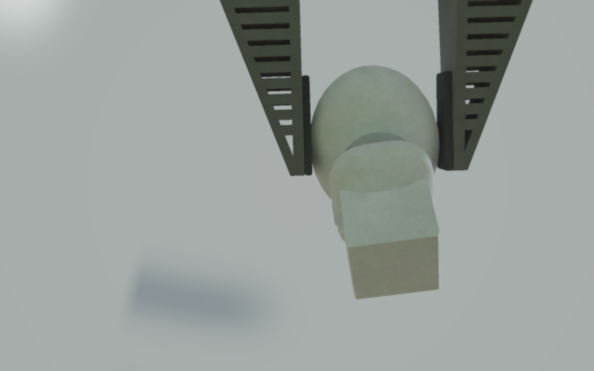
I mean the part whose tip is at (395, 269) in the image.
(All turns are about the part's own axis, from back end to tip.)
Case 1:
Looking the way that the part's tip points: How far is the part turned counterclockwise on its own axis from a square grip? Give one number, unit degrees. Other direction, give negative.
-8
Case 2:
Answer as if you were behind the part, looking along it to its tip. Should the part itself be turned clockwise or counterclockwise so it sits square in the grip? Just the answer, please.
Counterclockwise
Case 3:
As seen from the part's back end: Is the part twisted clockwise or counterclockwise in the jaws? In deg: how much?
Clockwise, 8°
